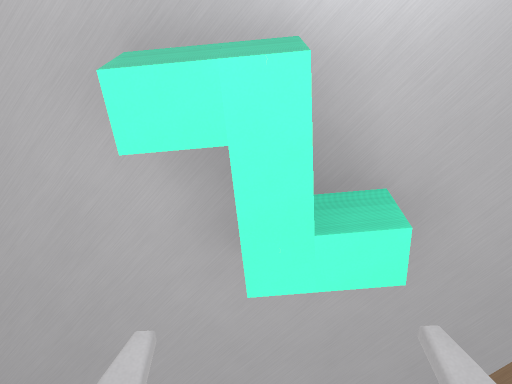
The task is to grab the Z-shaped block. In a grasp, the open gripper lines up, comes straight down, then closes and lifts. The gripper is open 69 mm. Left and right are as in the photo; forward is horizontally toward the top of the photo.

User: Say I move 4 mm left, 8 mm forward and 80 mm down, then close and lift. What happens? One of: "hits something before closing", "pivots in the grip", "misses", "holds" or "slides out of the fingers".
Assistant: holds

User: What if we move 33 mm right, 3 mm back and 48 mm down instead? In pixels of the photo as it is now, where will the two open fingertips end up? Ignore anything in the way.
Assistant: (270, 238) and (455, 236)
